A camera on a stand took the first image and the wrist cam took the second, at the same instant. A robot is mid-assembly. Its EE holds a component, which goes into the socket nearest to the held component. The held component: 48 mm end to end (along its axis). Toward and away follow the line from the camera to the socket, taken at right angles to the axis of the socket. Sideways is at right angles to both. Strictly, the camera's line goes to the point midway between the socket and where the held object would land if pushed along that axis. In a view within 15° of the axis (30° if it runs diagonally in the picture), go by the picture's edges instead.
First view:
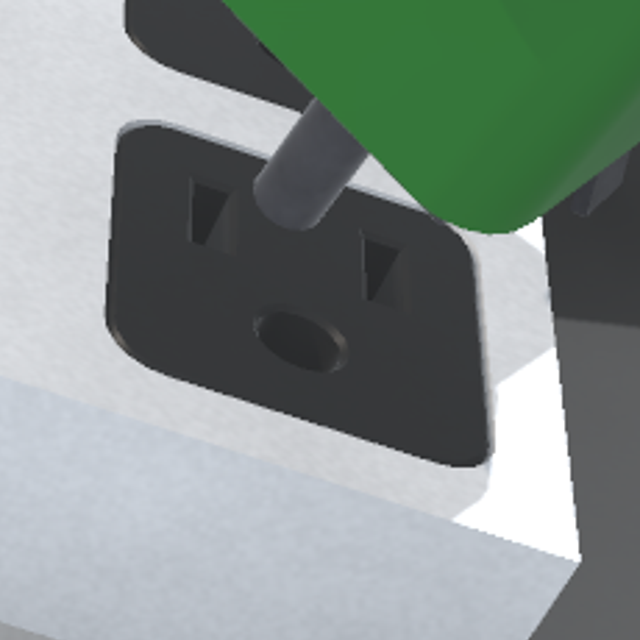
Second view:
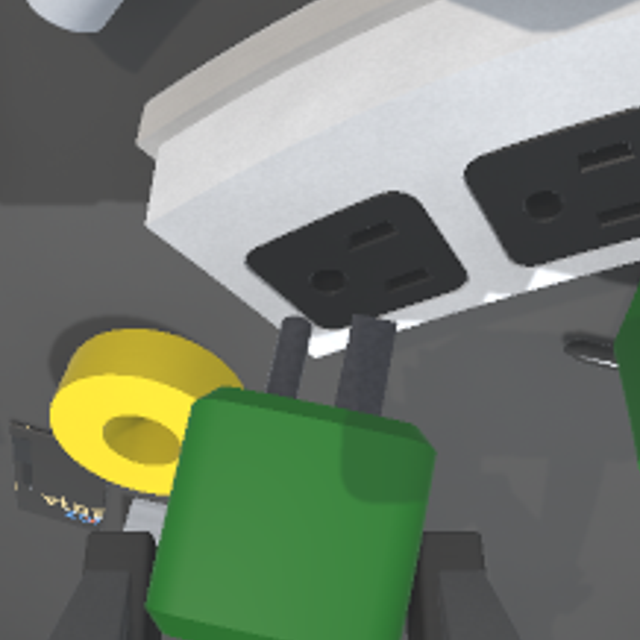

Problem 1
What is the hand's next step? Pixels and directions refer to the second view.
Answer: Tilt the component's tail end 13 degrees right and 10 degrees closer to the camera, pivoting on its tip. Twist it 35 degrees counterclockwise, as seen from its tail end. Move the component 4.2 mm right and 0.5 mm farther from the camera. Then guide it straight in.
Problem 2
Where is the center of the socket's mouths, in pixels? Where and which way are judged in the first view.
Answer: (300, 285)
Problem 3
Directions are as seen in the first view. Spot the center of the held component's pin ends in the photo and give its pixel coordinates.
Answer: (341, 163)
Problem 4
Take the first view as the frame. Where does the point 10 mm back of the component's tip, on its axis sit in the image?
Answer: (416, 64)
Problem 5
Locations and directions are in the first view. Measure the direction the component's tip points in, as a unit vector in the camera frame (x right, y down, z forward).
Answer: [-0.27, 0.42, 0.87]
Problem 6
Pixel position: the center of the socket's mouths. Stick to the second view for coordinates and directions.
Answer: (360, 270)
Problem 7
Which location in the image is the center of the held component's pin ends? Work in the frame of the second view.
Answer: (336, 328)
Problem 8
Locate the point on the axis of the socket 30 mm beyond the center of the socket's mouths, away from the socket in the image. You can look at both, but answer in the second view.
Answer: (371, 440)
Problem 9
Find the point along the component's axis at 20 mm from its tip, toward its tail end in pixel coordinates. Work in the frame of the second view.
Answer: (309, 456)
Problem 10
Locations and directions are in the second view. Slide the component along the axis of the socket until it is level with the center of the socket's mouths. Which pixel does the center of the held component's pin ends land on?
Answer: (333, 269)
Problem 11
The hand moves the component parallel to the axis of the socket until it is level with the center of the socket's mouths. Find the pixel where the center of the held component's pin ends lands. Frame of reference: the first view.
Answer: (267, 304)
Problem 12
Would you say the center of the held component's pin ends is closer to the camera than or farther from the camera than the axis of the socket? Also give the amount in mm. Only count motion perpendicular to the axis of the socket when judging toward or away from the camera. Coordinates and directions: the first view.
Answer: 4.0 mm closer
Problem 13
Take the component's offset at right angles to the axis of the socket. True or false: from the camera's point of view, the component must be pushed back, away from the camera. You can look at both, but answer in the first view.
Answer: True
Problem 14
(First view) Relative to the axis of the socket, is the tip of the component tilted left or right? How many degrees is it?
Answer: 7 degrees left
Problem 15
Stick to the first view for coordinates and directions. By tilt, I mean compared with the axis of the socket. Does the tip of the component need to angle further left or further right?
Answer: Further right
